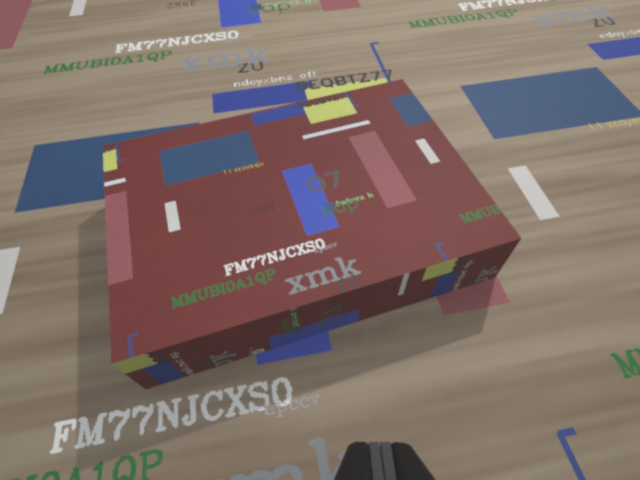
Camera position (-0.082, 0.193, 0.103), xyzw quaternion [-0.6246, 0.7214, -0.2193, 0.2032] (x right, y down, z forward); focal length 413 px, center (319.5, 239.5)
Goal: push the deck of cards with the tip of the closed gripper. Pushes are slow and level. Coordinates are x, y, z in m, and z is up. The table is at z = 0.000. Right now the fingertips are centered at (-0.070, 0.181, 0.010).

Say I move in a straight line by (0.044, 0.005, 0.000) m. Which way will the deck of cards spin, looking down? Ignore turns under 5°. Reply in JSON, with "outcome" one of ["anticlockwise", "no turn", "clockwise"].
{"outcome": "no turn"}

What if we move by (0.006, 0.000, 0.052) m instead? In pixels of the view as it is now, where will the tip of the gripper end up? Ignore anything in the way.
(414, 314)
